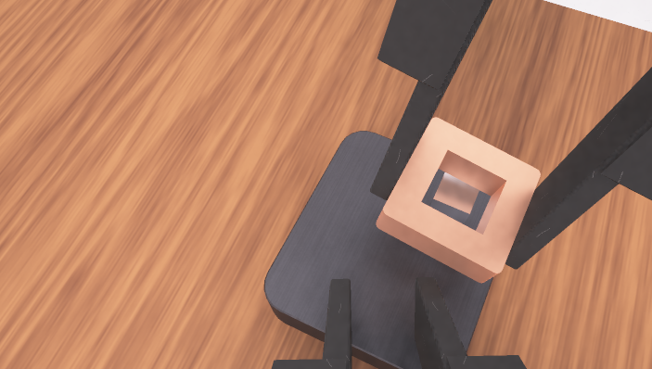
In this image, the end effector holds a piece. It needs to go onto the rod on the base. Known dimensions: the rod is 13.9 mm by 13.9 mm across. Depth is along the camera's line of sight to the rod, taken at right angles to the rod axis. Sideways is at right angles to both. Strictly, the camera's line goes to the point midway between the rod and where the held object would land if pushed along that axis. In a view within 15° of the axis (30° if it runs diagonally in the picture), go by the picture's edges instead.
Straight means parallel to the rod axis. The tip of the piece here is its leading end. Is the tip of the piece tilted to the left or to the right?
The tip is tilted to the left.
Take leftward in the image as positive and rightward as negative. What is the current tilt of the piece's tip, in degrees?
7°
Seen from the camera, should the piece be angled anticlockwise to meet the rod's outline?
Yes
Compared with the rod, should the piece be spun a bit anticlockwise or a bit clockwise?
anticlockwise
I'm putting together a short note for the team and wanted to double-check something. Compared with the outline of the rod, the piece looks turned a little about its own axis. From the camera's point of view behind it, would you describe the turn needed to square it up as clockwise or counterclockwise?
Counterclockwise
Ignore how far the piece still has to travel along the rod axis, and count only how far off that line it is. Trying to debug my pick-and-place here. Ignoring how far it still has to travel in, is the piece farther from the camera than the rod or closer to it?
Closer
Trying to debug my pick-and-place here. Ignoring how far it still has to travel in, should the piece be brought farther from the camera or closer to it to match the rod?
Farther
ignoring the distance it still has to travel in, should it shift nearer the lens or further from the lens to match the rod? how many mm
further from the lens, 10.8 mm
